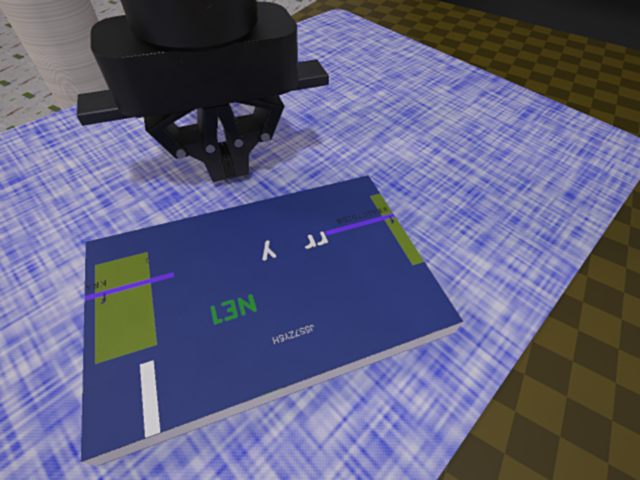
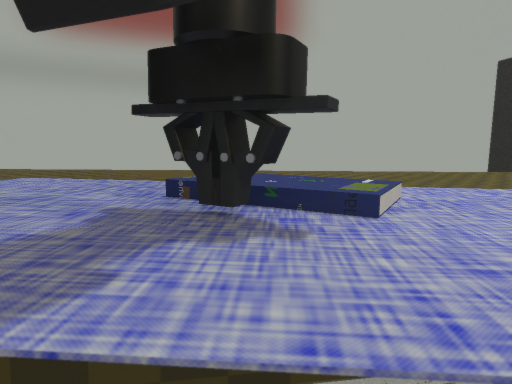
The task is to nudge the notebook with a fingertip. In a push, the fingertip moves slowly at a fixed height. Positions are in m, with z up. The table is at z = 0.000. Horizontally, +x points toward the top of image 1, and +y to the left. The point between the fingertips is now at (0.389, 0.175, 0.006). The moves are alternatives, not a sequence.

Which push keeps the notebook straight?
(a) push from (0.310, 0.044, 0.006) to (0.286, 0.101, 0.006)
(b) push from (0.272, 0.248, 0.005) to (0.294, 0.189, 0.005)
(b)
